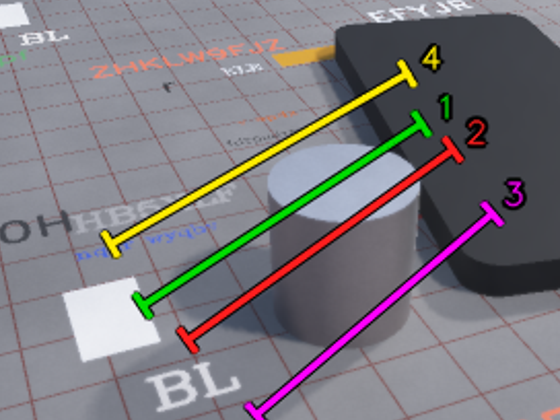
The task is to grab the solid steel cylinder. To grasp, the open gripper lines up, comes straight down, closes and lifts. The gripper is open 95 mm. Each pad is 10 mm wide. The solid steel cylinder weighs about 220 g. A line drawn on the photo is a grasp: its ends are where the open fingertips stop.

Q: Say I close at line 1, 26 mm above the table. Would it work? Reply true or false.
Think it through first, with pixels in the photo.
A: Open fingertips: [142, 305] and [421, 123]
Way in: clear.
The fingers overlap it by 7 mm from their tips.
Width at the pads: 31 mm
Once gripped, the pads press on it about 10° from head-on.
Weight: about 220 g
Center of mass: [342, 245], 9 mm horizontally from the middle of where it's gripped
The pads can hold that.
Answer: true
